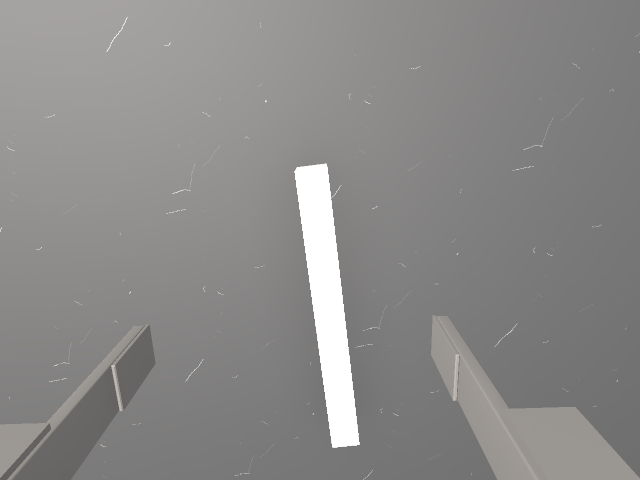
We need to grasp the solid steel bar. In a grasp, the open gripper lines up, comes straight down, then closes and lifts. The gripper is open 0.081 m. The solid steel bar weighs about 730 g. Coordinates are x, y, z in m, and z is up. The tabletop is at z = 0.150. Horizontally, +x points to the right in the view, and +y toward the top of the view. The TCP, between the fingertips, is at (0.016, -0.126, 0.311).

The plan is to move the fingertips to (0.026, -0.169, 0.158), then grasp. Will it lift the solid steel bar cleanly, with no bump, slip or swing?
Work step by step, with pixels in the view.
Open fingertips: (261, 286) and (383, 282)
Their height above the table: 0.008 m
Way in: clear.
The fingers overlap it by 0.018 m from their tips.
Width at the pads: 0.019 m
Once gripped, the pads press on it about 5° from head-on.
Weight: about 730 g
Center of mass: (329, 312), 0.018 m horizontally from the middle of where it's gripped
The pads can hold that.
Answer: Yes

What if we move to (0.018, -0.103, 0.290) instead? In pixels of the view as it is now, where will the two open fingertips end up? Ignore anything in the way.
(176, 248) and (428, 240)

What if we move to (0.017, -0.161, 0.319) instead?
(159, 465) and (434, 457)

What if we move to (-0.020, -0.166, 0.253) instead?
(132, 359) and (313, 354)

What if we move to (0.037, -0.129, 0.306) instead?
(231, 345) and (499, 337)
